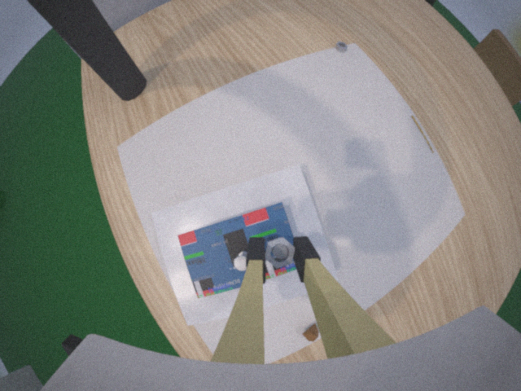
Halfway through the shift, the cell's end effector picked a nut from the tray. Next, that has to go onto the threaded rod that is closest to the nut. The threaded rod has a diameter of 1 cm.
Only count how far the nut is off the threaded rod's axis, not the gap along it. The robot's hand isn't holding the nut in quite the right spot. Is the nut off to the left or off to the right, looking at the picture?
It's off to the left.
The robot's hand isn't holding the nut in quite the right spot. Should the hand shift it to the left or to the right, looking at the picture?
It should shift it to the right.
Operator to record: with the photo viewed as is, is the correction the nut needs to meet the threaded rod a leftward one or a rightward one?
Rightward
